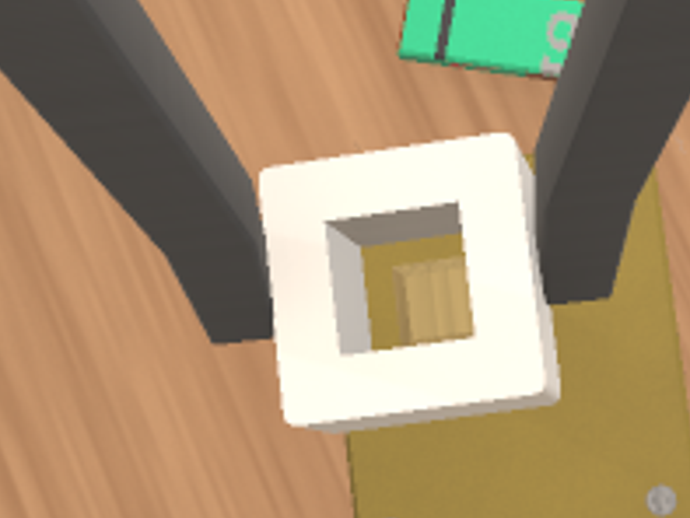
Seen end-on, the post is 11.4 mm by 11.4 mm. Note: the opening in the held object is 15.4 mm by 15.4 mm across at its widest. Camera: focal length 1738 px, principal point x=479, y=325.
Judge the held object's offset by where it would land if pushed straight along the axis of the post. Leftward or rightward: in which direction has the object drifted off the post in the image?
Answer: Leftward
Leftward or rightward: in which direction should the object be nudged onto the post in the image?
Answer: Rightward
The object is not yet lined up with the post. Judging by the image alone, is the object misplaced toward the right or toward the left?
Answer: Toward the left
